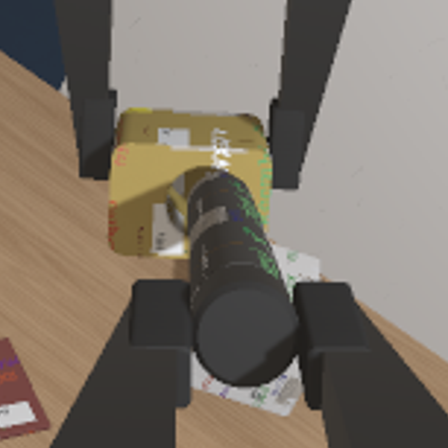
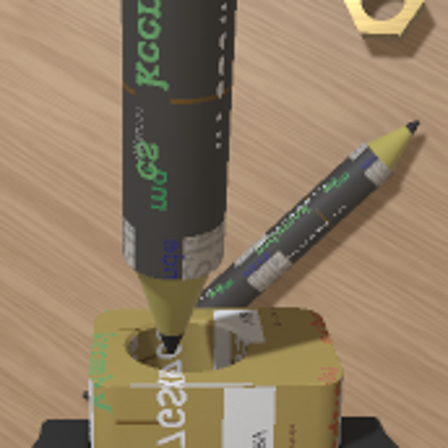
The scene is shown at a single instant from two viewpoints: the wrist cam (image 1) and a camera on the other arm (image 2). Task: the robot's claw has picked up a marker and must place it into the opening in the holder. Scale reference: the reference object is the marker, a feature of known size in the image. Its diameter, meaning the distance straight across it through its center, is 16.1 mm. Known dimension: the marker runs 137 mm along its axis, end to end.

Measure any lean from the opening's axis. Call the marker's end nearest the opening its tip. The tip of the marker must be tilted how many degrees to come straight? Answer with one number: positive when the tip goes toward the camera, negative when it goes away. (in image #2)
+11°

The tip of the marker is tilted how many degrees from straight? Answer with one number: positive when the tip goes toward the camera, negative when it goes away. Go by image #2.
-11°

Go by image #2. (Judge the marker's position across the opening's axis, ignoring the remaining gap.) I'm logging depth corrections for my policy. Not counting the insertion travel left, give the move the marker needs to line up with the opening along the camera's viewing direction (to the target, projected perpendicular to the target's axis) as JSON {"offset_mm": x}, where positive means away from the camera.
{"offset_mm": 4}

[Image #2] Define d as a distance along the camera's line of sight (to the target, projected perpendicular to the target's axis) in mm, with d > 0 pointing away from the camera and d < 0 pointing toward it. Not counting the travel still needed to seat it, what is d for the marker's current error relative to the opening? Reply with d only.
-4
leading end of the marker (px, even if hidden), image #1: [217, 193]
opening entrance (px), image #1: [205, 204]
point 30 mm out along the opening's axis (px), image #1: [208, 250]
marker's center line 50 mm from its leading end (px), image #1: [224, 228]
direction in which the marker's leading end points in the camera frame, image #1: [0.00, -0.06, 1.00]
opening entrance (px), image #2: [187, 343]
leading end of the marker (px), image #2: [171, 351]
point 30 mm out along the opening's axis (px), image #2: [189, 176]
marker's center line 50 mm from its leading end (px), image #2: [177, 73]
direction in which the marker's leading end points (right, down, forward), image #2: [-0.02, 0.85, 0.52]
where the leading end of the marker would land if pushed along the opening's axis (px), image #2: [171, 352]
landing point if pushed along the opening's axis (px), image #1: [217, 192]
